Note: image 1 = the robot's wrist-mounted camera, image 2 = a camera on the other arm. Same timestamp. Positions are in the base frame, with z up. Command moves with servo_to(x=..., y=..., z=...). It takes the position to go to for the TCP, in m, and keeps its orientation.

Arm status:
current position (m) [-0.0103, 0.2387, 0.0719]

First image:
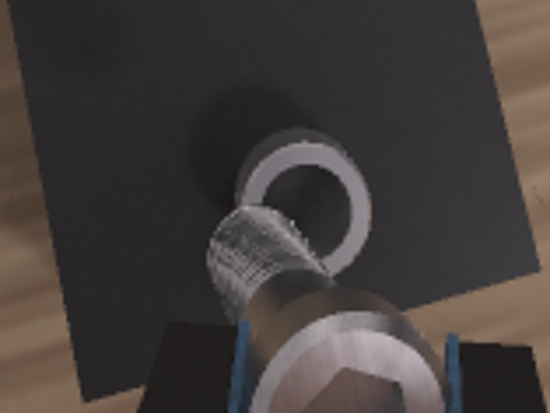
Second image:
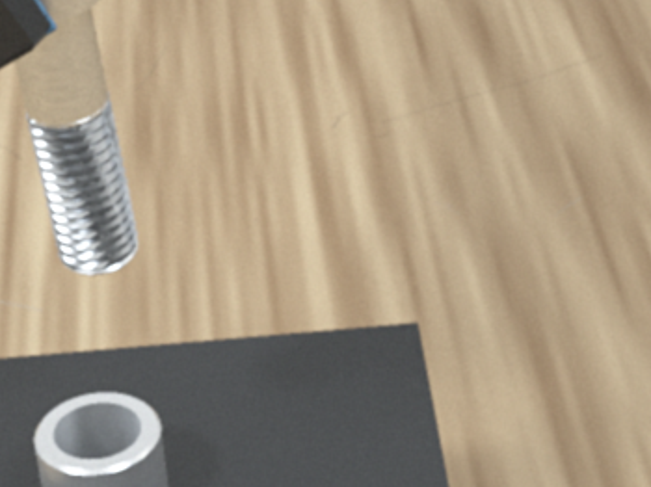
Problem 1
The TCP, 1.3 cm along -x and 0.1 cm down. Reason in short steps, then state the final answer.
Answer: Now at [-0.0103, 0.2387, 0.0719]
Move by [-0.0130, 0.0000, -0.0010]
x: -0.0103 - 0.0130 = -0.0233
y: 0.2387 + 0.0000 = 0.2387
z: 0.0719 - 0.0010 = 0.0709
Final answer: servo_to(x=-0.0233, y=0.2387, z=0.0709)
